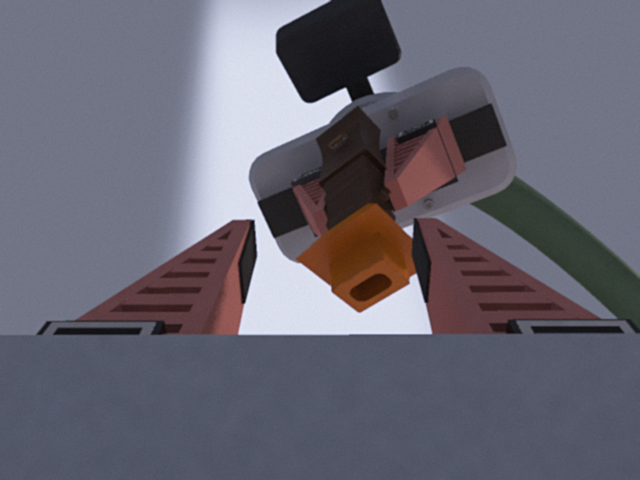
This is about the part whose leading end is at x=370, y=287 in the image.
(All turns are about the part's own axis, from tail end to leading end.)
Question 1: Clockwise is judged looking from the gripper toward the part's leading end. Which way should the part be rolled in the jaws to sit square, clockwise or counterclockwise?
counterclockwise
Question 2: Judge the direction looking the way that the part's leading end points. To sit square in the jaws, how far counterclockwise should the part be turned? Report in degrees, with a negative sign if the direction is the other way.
15
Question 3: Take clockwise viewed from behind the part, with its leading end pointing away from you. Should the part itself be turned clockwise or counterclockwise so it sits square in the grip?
counterclockwise
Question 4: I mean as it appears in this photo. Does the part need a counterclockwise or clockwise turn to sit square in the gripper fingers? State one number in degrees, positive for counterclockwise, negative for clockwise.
-15
